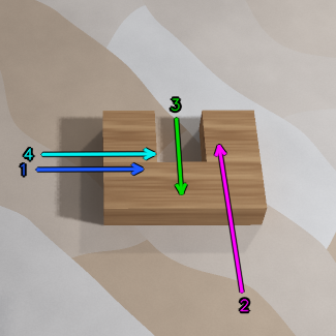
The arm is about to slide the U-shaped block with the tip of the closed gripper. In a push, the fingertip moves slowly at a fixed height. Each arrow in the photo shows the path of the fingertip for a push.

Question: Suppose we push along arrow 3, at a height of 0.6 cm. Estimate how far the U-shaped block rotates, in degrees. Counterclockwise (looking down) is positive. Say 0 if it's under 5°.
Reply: 0
